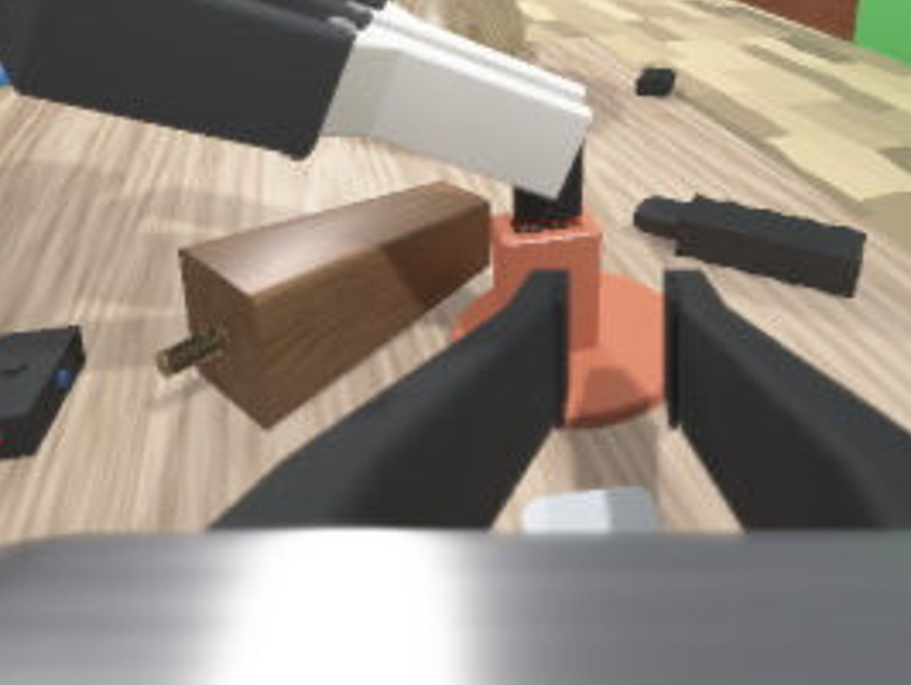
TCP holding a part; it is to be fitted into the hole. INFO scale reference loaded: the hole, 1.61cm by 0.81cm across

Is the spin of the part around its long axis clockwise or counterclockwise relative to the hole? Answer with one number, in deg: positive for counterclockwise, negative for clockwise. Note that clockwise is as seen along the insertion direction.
-6
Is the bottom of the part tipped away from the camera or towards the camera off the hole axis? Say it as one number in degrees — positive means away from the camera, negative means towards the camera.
0
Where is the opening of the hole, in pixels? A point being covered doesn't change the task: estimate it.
(546, 222)
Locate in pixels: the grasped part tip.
(546, 212)
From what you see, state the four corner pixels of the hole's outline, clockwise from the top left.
(508, 218), (575, 210), (584, 226), (515, 235)
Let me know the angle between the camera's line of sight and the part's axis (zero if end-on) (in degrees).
63°
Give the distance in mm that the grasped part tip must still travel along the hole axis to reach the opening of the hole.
2.6 mm
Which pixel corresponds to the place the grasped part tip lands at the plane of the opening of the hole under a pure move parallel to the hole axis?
(546, 222)
